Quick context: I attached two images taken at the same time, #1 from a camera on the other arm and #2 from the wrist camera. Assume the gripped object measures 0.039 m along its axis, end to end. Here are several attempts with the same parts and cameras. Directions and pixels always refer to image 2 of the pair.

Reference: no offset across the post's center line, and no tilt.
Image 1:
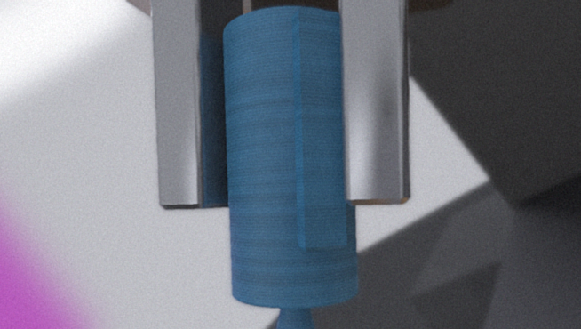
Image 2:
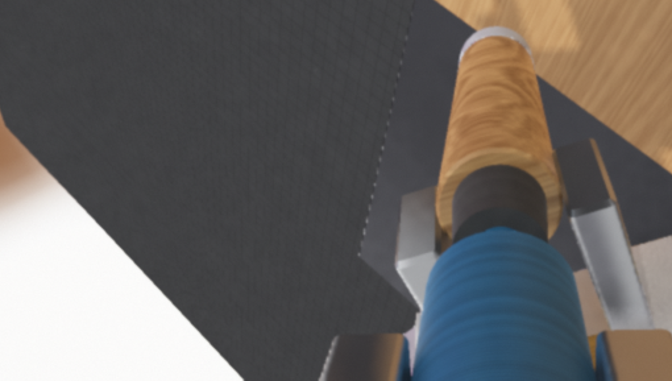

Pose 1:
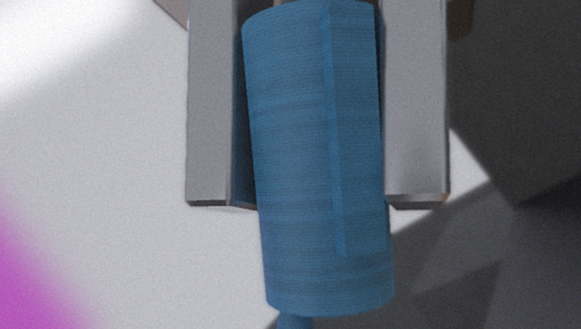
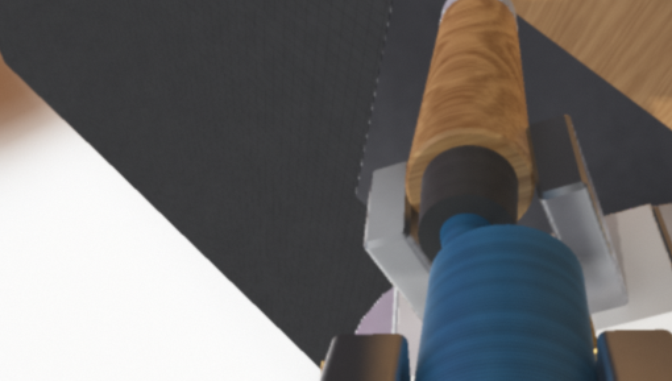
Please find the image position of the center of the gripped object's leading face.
(506, 281)
